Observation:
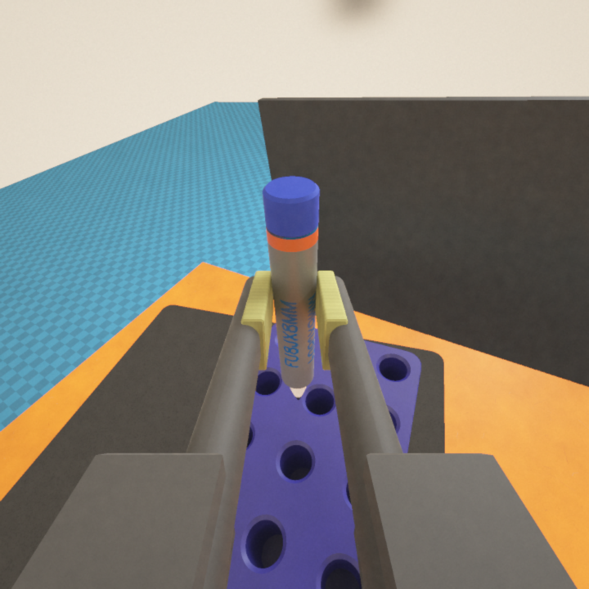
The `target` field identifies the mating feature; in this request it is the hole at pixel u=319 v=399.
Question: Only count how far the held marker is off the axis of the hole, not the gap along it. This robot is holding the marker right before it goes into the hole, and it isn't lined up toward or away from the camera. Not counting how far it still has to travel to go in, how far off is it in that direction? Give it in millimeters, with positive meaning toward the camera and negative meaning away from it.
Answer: +10.1 mm
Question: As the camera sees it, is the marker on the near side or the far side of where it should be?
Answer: the near side
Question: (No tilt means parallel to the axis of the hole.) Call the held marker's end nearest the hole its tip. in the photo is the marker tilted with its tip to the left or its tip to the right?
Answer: left
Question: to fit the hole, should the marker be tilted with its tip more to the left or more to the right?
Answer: right
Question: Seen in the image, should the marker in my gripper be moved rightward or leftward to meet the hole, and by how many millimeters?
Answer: Rightward, 12.9 mm
